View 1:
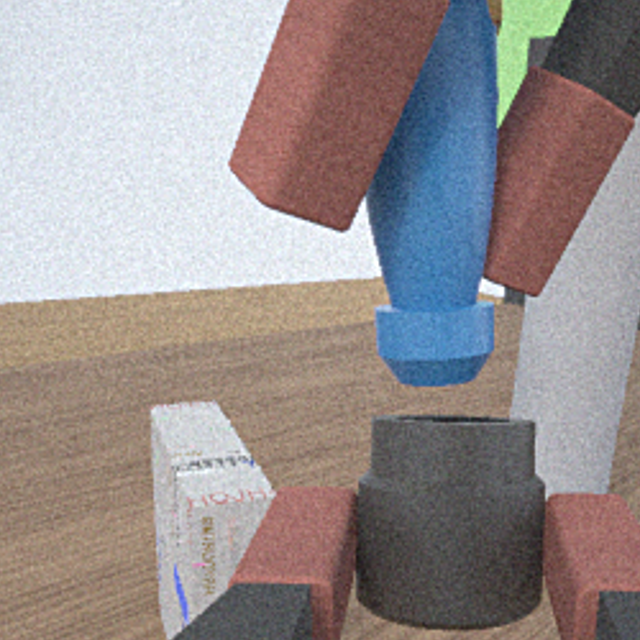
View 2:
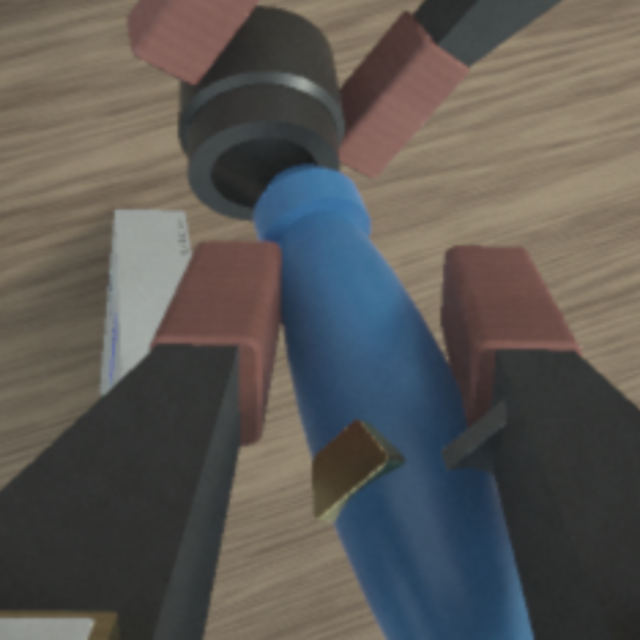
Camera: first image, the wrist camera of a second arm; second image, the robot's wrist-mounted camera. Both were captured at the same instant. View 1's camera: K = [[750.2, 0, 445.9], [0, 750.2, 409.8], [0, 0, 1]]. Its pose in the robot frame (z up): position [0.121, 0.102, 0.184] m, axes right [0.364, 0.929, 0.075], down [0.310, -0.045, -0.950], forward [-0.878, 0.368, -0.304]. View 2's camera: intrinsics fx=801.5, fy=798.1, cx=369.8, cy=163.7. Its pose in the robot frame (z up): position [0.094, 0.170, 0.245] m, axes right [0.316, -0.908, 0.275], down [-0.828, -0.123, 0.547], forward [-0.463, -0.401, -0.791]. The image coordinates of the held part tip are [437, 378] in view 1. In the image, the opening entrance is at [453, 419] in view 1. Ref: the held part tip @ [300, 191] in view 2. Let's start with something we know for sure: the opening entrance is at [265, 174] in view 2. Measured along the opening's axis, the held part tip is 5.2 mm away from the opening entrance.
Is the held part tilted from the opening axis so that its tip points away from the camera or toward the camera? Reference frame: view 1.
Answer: away
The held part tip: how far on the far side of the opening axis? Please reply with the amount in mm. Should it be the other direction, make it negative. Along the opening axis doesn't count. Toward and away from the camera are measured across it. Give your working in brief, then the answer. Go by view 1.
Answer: View 1: tip at [437, 378], opening at [453, 419]
View 2: tip at [300, 191], opening at [265, 174]
Let g be the gap along the axis, d the offset away from view 1's camera, and s the offset to the right in view 1
s ≈ -2.2 mm
In view 1 it looks 4.9 mm out along the axis: 1.0 g + 0.06 d = 4.9
In view 2 it looks 4.5 mm across the axis (right is positive): -0.65 d - 0.76 s = 4.5
Solving: g = 5.2 mm, d = -4.4 mm
Final answer: -4.4
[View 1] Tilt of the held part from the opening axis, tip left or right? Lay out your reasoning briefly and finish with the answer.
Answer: Tip at [437, 378]
30 mm back along its center line: [425, 120]
If it were straight, that would be at [444, 131]
The difference has a component of 17.8 px left
At about 8.5 px/mm, that's 17.8 / 8.5 = 2.1 mm
Its rear end leans asin(2.1 / 30) = 4° that way, so its tip points right
Final answer: right
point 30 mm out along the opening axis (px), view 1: [460, 184]
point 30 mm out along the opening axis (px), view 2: [277, 368]
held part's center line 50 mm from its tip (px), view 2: [436, 557]
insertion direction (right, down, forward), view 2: [-0.13, -0.74, 0.66]
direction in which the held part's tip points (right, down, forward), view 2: [-0.31, -0.65, 0.70]
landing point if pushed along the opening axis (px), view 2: [297, 163]
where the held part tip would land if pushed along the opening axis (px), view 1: [436, 420]
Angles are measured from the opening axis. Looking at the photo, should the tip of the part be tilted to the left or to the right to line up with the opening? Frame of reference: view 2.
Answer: To the right.
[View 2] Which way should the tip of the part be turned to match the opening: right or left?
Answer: Right
